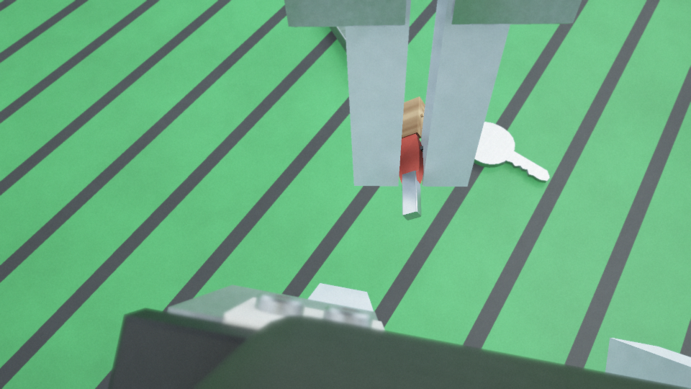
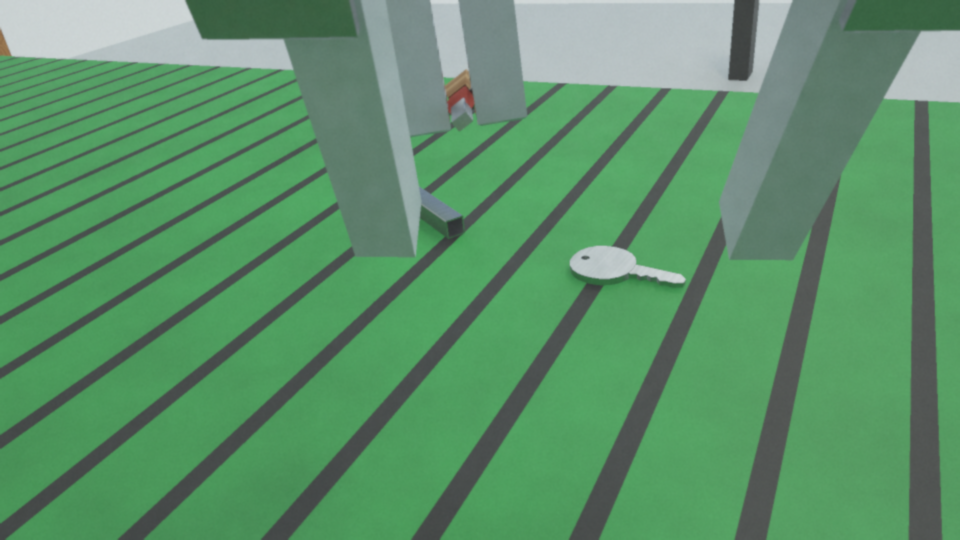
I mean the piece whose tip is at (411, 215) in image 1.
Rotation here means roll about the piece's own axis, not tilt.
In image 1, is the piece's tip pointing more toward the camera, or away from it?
toward
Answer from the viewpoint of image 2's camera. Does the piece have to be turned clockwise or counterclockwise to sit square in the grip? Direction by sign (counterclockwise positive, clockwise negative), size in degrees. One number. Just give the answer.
-29
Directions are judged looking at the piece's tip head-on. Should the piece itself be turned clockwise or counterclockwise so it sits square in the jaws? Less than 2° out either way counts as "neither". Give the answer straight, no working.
clockwise
